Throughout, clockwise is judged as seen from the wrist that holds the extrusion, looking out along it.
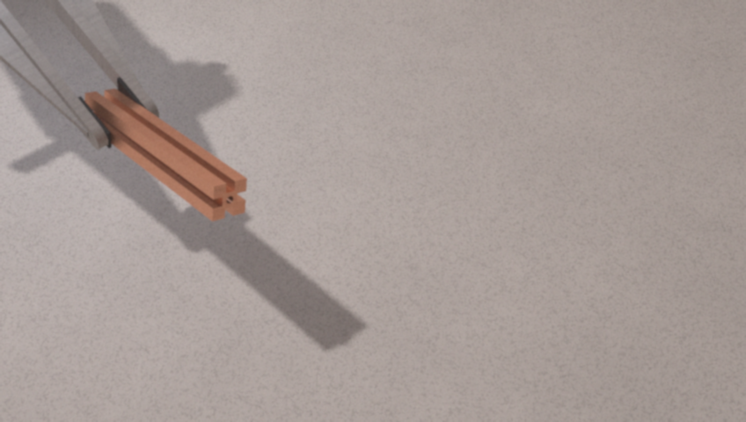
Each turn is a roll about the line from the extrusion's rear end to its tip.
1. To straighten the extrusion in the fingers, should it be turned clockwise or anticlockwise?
clockwise
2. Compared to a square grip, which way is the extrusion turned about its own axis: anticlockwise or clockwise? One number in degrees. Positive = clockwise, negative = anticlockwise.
-19
